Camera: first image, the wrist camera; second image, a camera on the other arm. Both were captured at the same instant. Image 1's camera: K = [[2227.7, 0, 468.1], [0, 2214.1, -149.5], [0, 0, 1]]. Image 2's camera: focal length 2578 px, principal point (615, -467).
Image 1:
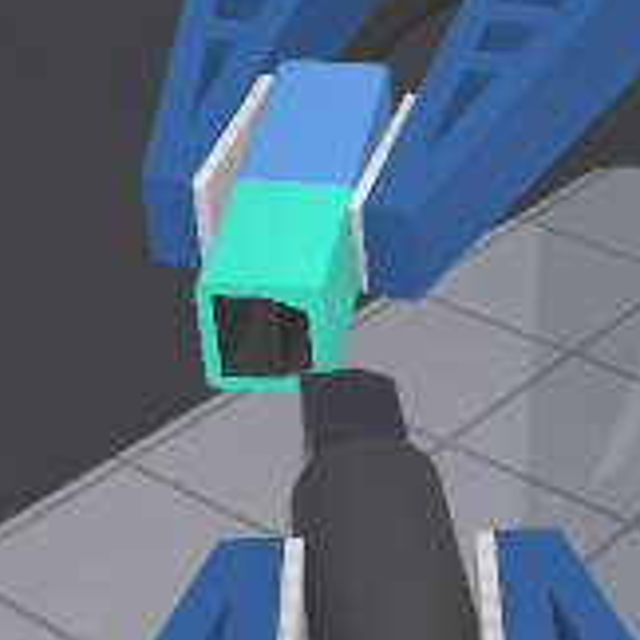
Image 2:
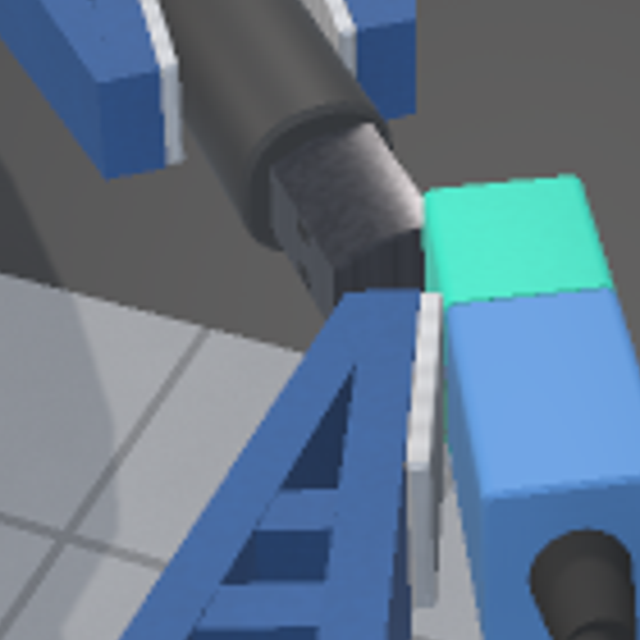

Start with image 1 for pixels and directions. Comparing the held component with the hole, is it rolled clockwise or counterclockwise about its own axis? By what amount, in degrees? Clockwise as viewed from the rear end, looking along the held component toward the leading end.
clockwise, 1°
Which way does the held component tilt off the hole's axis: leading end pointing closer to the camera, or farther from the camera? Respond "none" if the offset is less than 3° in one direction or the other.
farther
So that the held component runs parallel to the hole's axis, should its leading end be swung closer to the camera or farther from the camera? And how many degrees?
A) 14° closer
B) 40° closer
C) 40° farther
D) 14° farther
A
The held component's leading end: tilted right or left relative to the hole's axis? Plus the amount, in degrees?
left, 14°
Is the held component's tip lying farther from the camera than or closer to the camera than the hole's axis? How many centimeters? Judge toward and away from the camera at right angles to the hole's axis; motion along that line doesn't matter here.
farther, 0.13 cm
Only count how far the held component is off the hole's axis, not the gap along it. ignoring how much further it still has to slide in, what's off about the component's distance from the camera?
it's too far
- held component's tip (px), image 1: (347, 411)
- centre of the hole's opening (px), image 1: (263, 338)
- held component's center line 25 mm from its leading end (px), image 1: (389, 619)
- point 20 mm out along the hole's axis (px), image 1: (202, 526)
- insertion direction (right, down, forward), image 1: [0.13, -0.48, 0.87]
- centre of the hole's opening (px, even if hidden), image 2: (504, 259)
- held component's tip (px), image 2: (388, 289)
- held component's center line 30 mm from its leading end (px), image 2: (232, 42)
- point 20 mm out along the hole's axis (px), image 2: (468, 110)
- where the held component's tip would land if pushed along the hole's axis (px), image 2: (393, 320)
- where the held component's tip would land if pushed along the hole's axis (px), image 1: (356, 378)
